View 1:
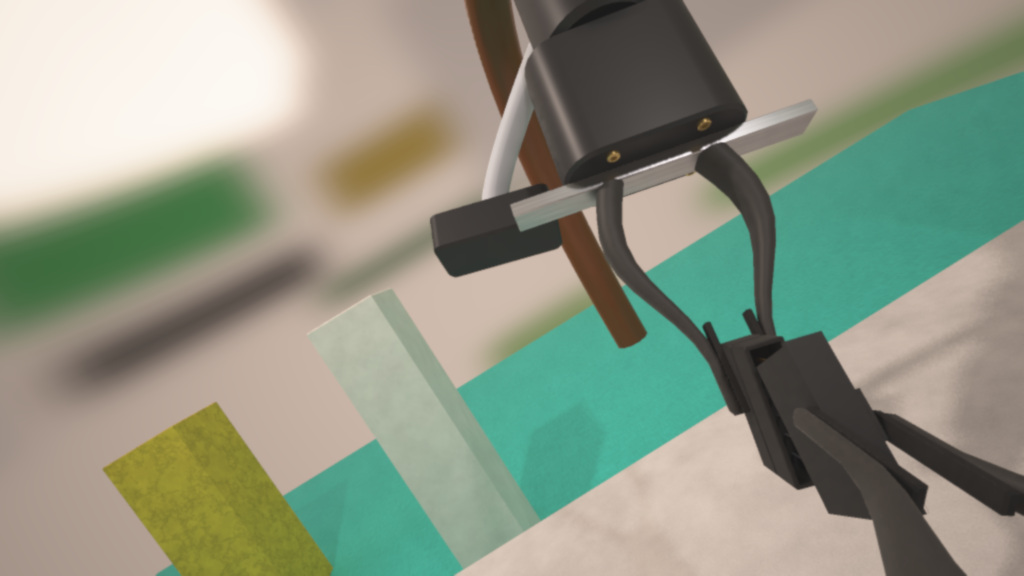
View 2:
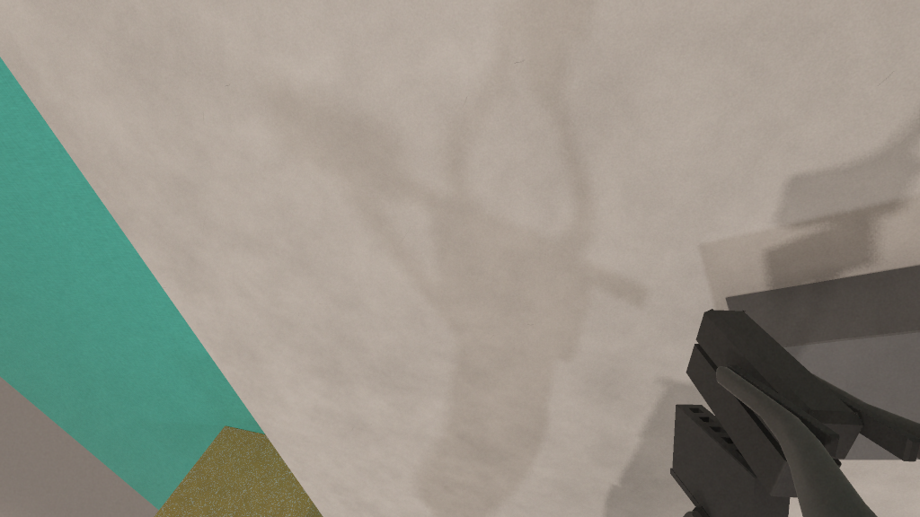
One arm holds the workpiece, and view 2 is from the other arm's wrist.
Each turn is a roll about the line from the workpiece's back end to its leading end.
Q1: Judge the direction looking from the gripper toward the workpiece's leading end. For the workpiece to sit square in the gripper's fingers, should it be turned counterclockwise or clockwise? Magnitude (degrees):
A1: Clockwise, 18°
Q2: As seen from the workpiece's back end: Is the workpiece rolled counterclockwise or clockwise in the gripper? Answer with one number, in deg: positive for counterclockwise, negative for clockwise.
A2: 18
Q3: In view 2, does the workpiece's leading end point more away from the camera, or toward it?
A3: Toward
